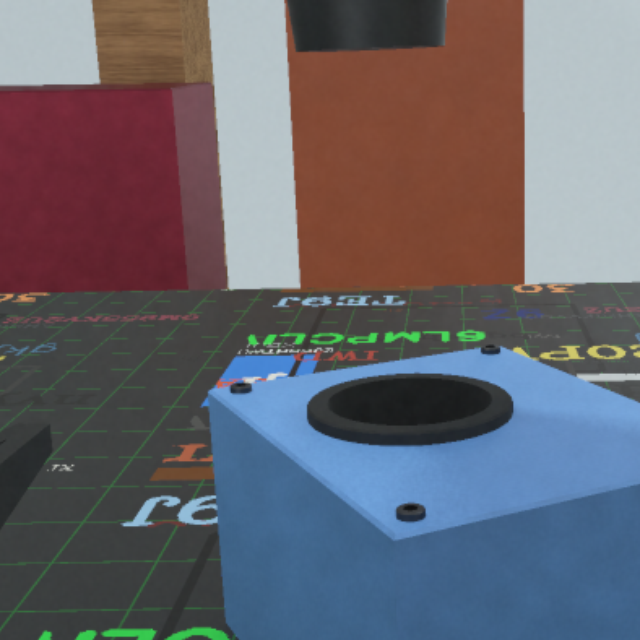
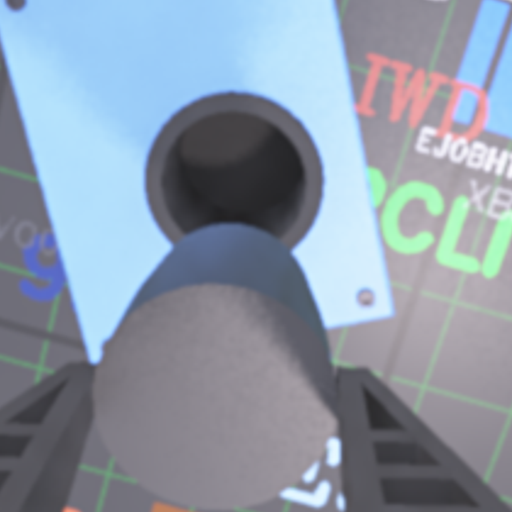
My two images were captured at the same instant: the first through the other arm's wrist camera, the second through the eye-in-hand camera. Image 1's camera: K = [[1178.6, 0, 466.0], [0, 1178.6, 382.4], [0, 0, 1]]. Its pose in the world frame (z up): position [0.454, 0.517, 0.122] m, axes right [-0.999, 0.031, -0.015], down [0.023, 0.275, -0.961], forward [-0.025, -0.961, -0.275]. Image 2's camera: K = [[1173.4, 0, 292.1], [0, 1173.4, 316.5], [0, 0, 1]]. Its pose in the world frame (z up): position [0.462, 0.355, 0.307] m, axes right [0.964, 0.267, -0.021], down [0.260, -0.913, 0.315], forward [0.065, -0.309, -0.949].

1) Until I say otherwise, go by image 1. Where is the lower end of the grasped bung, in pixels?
(370, 49)
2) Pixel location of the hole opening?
(410, 400)
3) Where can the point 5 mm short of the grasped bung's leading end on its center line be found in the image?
(368, 20)
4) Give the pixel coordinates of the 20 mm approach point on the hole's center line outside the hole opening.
(407, 298)
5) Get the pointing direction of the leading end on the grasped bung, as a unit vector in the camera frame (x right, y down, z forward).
[0.04, 0.97, 0.26]
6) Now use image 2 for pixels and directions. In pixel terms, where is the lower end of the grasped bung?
(230, 302)
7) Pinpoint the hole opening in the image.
(233, 184)
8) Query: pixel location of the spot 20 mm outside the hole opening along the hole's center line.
(227, 204)
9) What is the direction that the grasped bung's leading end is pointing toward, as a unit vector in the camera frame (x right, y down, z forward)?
[0.00, -0.34, 0.94]
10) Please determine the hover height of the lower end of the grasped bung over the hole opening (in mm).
65.2
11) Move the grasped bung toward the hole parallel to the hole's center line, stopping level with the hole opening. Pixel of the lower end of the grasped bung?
(251, 212)
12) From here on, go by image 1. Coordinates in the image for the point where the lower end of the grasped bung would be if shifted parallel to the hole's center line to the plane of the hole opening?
(383, 393)
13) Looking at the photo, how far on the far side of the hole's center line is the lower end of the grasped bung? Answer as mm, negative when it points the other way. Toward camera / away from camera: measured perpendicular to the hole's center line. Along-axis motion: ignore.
5.1
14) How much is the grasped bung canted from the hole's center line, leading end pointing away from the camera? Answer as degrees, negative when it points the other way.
-1
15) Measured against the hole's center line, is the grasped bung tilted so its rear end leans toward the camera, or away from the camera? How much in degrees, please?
1° away
